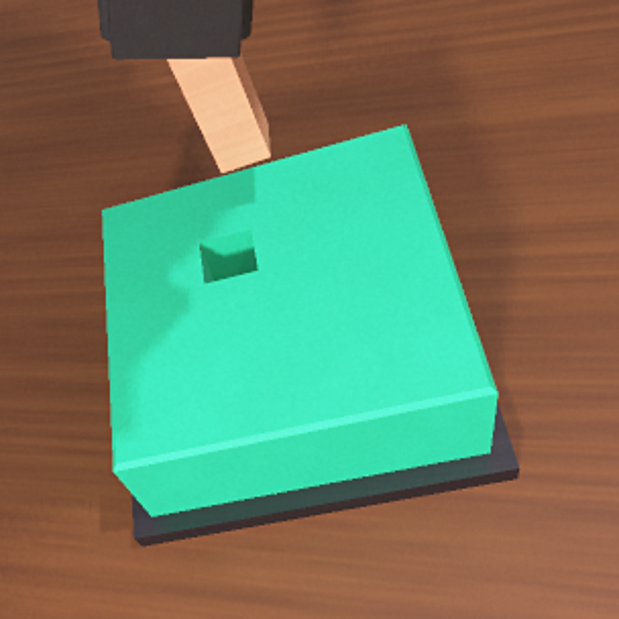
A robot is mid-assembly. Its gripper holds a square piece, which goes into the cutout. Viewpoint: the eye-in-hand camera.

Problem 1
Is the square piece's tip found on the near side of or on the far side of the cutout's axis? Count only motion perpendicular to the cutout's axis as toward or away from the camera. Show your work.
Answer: Leading end at [245, 150], cutout at [227, 256]
Gap along the axis ≈ 8.4 mm
Pushed straight in, it lands at [256, 187]
Its miss has a component of 55.9 px to the far side
Scale that way ≈ 4.44 px/mm
Offset = 55.9 / 4.44 = 12.6 mm
Answer: far side
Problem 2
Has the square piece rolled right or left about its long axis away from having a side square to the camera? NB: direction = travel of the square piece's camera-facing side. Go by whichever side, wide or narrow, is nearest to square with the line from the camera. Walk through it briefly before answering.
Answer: Across its leading end, its midline runs from [224, 157] to [267, 142]
Square to the camera, that would run from [225, 160] to [266, 139]
So it's rolled about 13° left
Answer: left
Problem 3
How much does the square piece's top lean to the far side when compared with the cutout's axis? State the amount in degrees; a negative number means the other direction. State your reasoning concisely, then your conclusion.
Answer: If it were straight, the square piece would be seen about 48° from end-on
It's seen about 53° from end-on
Its top leans 53 - 48 = 5° to the far side, so its leading end points to the near side
Answer: 5
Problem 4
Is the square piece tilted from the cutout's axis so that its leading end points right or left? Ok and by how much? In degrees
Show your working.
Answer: Leading end at [245, 150]
10 mm back along its center line: [224, 100]
If it were straight, that would be at [232, 100]
The difference has a component of 7.5 px left
At about 6.78 px/mm, that's 7.5 / 6.78 = 1.1 mm
Its top leans asin(1.1 / 10) = 6° that way, so its leading end points right
Answer: 6° right
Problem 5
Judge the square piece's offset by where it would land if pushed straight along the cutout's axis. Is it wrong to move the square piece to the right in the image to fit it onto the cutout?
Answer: Yes
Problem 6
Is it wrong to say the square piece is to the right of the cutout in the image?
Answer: No
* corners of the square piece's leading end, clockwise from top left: [224, 142], [266, 128], [268, 158], [225, 172]
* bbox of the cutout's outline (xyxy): [199, 229, 258, 284]
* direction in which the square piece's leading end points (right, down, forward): [0.41, 0.50, 0.76]
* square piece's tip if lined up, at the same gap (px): [215, 221]
